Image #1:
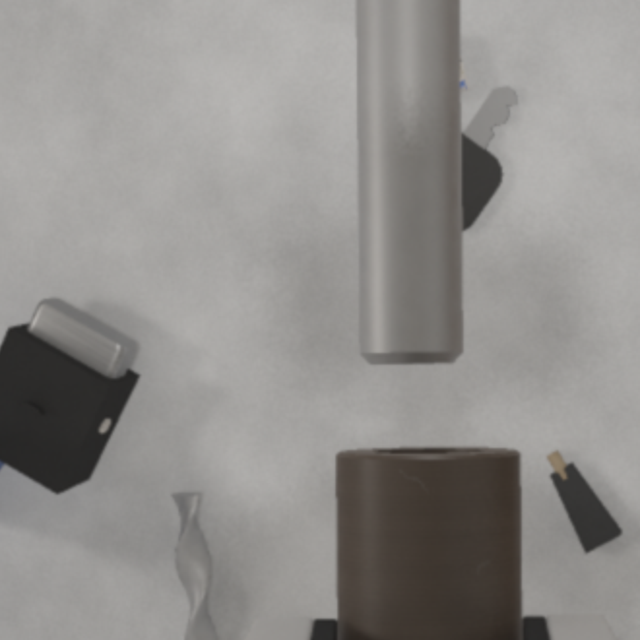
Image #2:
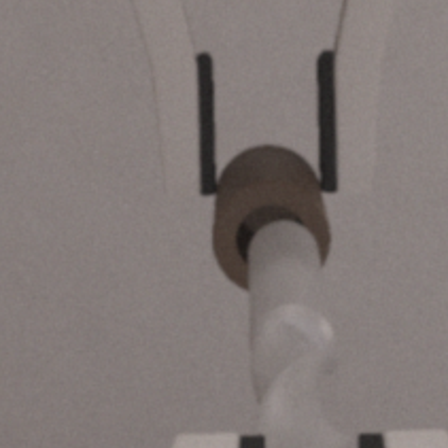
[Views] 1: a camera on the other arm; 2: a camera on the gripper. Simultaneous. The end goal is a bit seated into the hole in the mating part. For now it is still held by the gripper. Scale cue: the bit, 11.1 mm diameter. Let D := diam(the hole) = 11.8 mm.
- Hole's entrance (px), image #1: [428, 450]
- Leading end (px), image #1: [411, 363]
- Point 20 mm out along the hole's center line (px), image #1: [426, 263]
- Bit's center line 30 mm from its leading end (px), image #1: [408, 81]
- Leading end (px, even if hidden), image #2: [283, 253]
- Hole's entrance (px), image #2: [271, 239]
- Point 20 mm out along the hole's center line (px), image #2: [273, 271]
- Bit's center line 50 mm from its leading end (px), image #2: [293, 351]
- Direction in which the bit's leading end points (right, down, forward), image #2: [-0.04, -0.23, 0.97]
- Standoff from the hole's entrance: 9.3 mm
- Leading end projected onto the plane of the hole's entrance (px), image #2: [281, 238]
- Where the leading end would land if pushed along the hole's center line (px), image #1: [412, 451]
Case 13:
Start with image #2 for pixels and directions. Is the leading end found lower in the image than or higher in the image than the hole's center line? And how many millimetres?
Higher, 0.1 mm
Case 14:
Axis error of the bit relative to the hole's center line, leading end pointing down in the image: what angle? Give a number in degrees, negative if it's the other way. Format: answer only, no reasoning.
0.0
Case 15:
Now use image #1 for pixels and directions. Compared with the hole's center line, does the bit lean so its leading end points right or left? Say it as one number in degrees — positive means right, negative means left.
0.0
